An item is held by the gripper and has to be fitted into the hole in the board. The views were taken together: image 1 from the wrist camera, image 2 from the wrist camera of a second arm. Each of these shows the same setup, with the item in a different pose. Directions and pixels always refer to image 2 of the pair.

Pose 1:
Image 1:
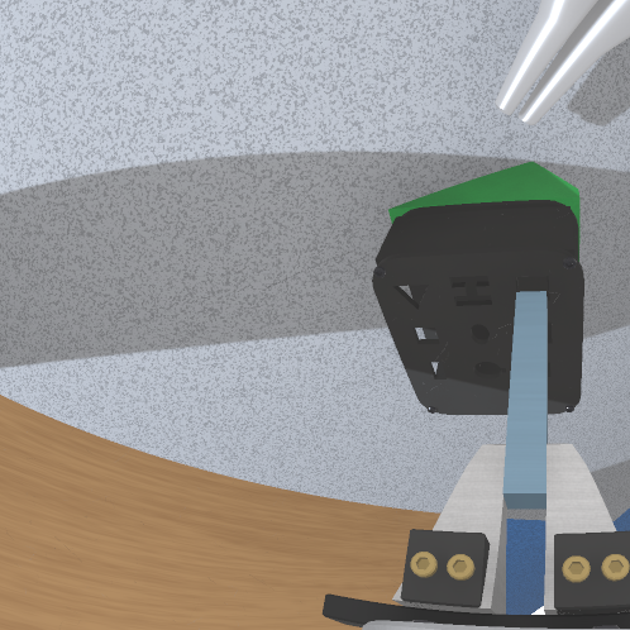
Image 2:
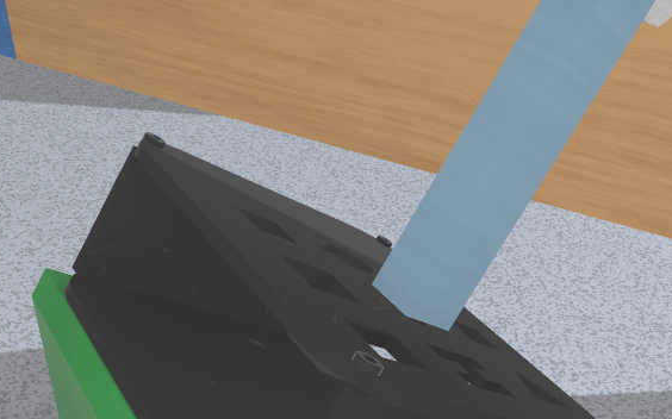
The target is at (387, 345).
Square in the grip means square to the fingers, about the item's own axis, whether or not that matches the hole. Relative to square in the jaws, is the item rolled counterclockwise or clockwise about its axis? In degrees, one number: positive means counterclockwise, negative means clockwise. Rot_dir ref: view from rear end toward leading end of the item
0.0

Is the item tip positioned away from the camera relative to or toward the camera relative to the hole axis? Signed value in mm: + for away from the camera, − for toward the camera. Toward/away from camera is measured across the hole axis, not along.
0

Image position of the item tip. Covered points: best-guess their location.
(410, 307)

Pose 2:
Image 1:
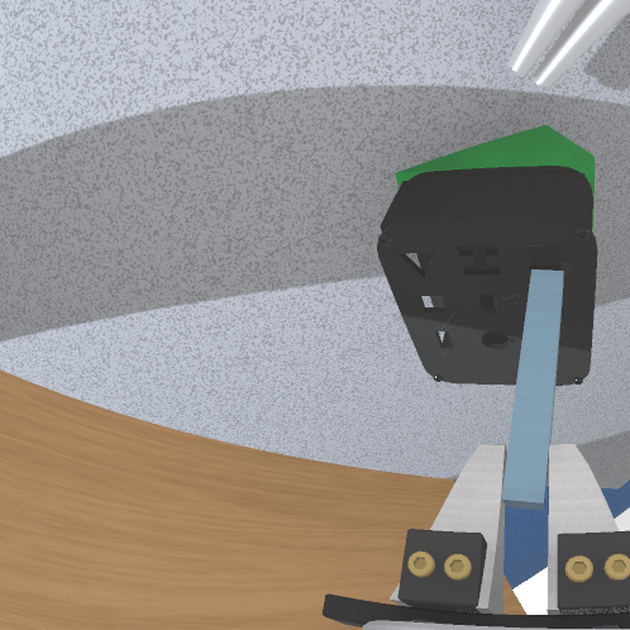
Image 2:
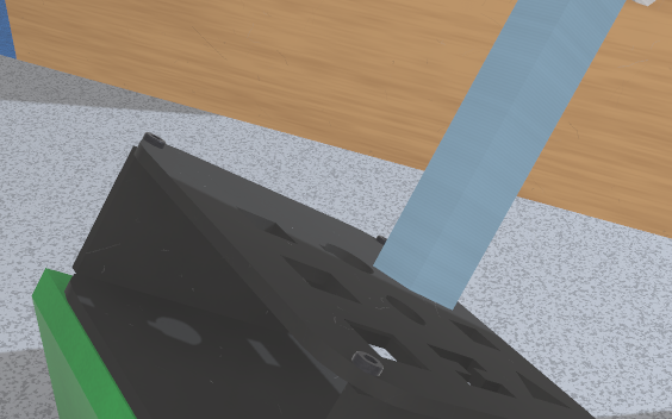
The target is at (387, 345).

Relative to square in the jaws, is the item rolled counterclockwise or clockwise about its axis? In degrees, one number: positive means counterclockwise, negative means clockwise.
-1.5

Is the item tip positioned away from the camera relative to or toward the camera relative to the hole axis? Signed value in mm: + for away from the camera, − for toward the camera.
-1

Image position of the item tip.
(412, 288)

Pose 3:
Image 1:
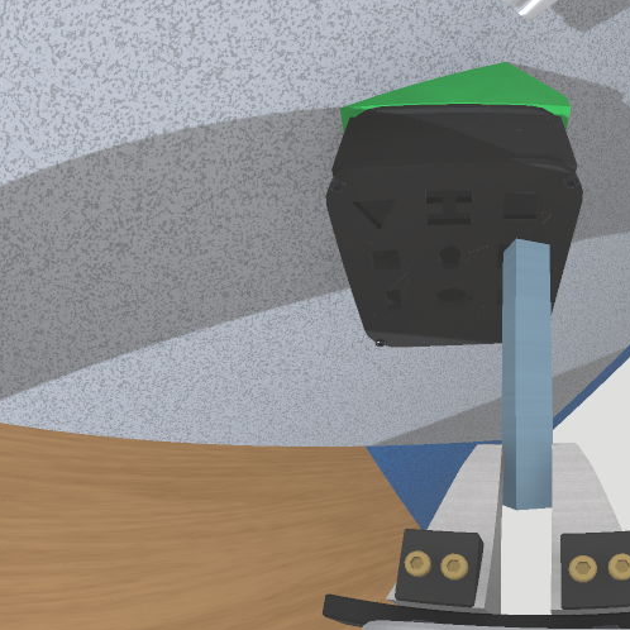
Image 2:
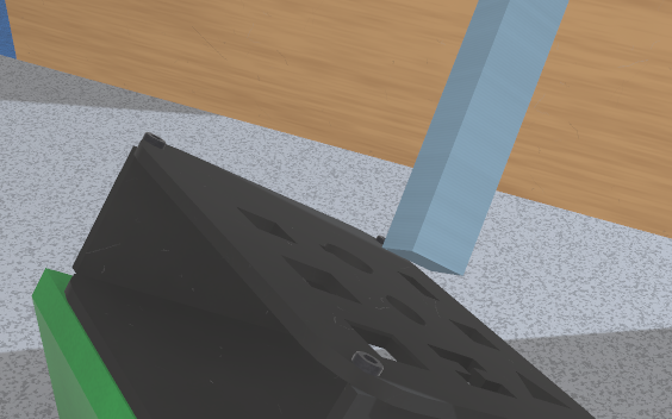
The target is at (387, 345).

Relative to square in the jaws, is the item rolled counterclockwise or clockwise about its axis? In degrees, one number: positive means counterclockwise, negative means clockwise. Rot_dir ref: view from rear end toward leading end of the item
-27.5

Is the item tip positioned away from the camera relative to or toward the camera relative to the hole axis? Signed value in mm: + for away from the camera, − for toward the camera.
3

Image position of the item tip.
(422, 261)

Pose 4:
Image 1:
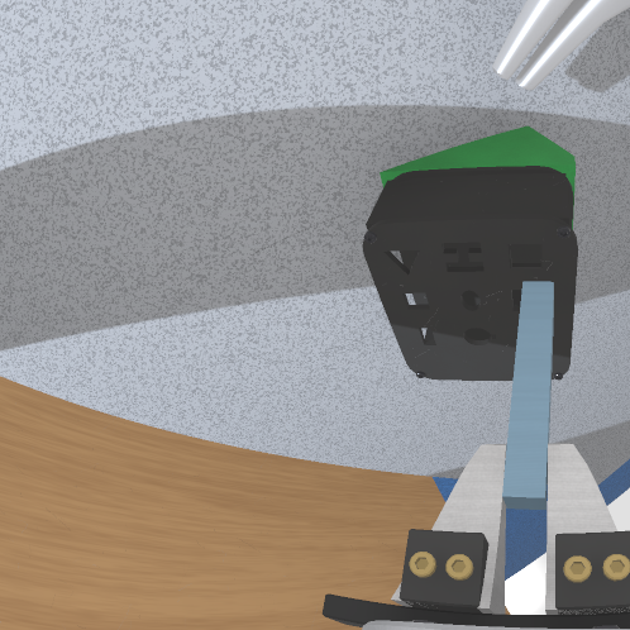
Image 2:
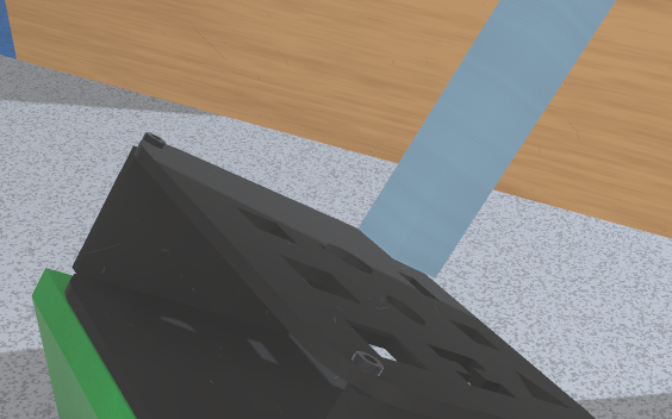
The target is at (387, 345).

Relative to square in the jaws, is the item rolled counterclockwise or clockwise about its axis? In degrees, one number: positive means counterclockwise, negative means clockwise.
-0.6

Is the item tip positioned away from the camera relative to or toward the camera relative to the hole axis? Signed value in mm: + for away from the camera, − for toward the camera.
0

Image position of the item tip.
(396, 253)

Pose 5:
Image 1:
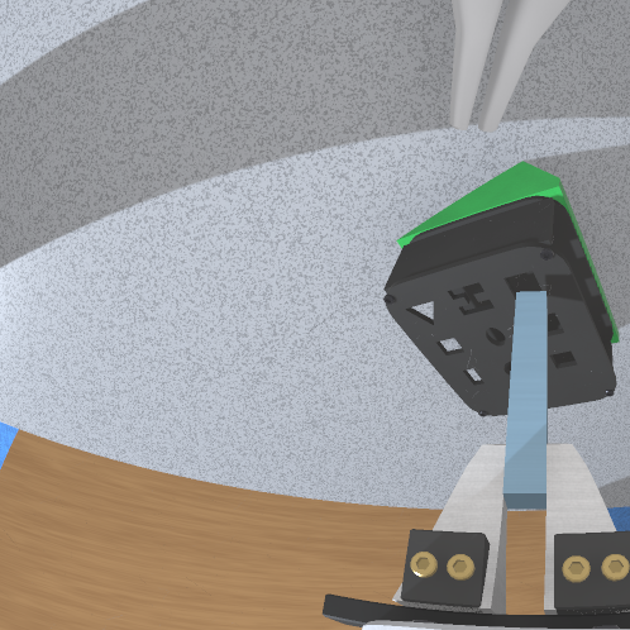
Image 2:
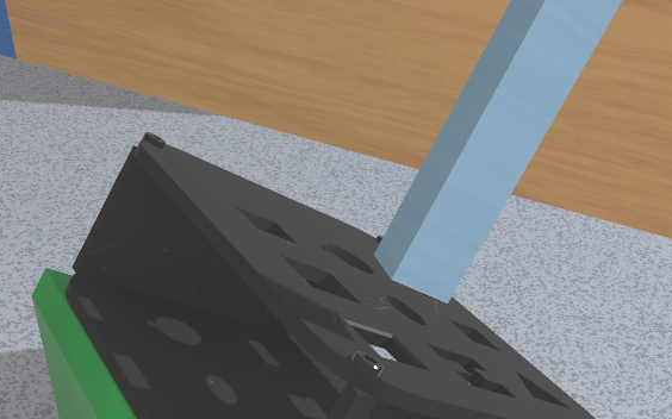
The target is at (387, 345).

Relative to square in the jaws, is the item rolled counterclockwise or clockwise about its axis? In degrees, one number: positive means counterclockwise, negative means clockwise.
0.0

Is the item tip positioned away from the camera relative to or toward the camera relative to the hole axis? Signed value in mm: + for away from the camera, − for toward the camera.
-5

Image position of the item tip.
(410, 279)

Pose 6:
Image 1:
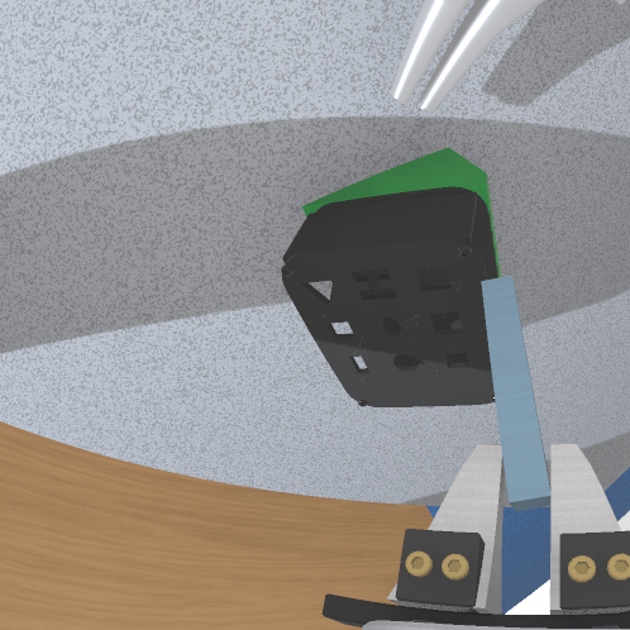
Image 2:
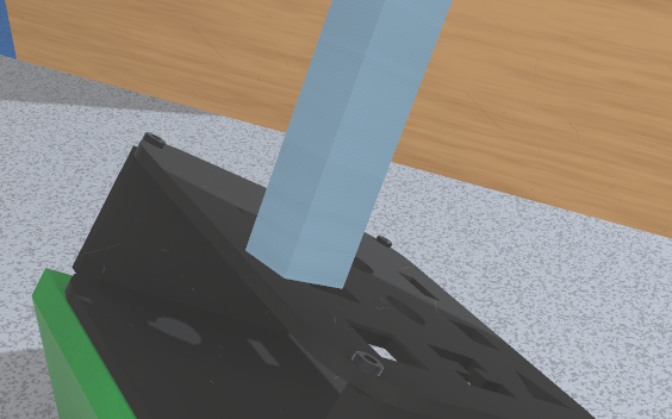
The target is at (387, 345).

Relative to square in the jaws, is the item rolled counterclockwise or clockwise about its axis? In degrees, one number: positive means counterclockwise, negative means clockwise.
2.4

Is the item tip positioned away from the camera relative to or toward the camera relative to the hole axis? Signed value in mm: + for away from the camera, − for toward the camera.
-16

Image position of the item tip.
(294, 269)
